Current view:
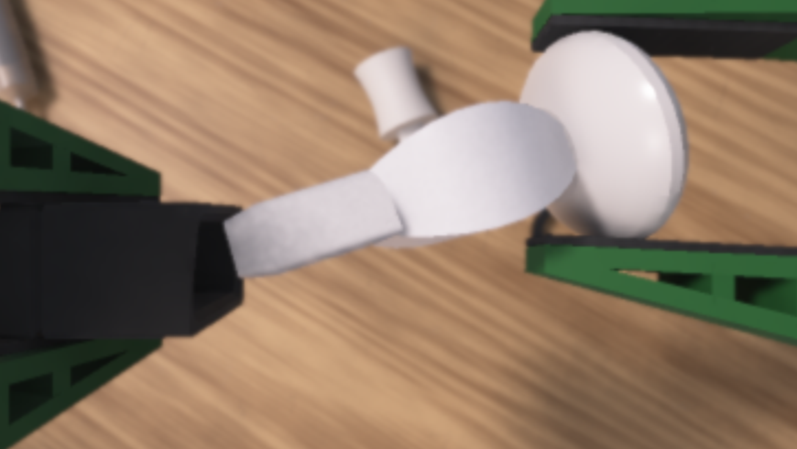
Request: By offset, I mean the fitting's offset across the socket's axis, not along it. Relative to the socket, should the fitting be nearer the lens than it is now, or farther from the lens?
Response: Farther
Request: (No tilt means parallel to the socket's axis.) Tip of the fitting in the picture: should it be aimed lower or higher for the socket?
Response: higher
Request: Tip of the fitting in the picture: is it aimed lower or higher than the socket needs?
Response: lower
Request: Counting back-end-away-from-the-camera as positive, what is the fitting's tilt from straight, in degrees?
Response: 9 degrees
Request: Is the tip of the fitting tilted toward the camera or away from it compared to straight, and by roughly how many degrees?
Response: Toward the camera, 9°
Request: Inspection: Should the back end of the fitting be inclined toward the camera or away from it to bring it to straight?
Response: The back end should be inclined 9° toward the camera.
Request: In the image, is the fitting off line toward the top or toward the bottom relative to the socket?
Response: Toward the top
